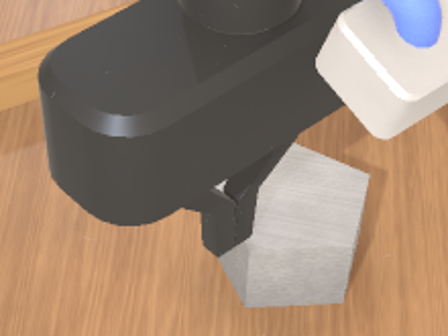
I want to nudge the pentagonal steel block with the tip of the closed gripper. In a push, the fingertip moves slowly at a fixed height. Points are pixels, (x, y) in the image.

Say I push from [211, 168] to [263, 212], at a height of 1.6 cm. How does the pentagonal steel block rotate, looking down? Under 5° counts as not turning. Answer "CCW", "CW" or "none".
none
